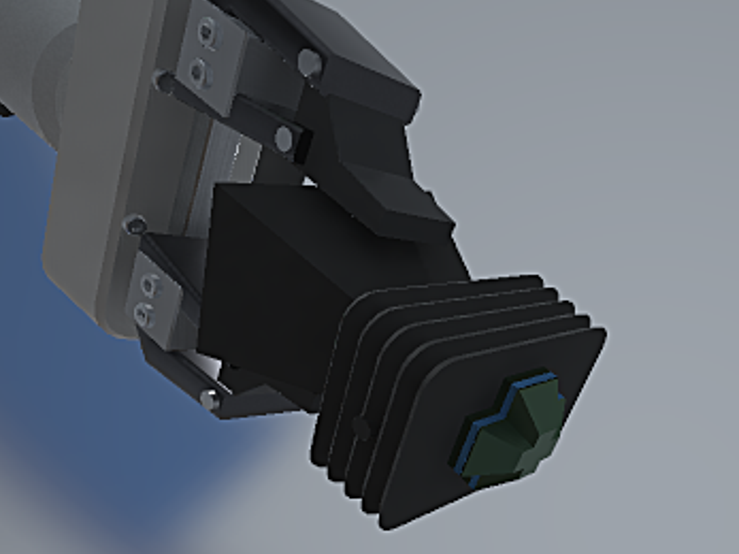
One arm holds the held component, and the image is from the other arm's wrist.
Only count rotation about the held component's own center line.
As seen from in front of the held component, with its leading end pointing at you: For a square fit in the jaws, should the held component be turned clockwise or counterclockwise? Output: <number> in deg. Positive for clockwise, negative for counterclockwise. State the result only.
9

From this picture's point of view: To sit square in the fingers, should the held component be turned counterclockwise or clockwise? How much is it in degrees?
clockwise, 9°

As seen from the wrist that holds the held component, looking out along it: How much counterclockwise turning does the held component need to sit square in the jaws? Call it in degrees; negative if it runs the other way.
9

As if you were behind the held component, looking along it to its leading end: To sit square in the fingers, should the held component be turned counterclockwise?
yes
